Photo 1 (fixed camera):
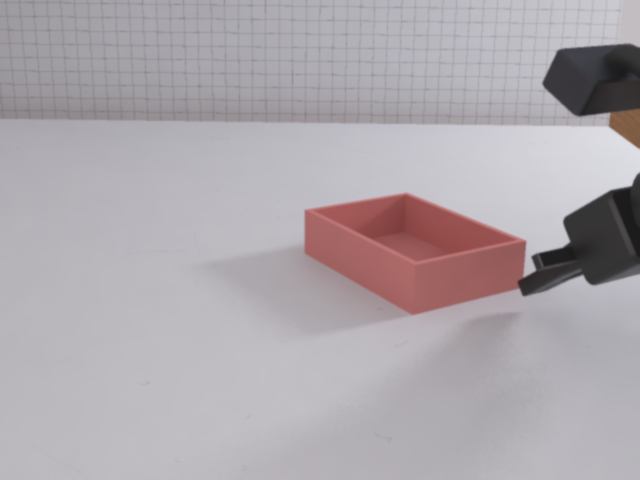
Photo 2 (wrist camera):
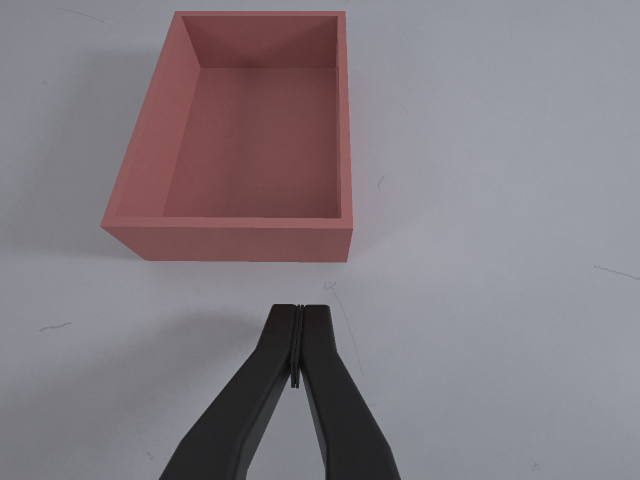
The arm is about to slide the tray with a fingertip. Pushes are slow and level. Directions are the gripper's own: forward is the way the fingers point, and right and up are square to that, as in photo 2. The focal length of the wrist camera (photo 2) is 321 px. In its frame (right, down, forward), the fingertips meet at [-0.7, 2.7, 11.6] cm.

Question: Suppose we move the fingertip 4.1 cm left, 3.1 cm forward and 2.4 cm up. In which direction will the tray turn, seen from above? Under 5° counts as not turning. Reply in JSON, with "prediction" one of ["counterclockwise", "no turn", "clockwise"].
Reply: {"prediction": "clockwise"}

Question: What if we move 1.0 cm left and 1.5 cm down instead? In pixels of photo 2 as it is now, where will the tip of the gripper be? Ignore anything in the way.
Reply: [274, 346]
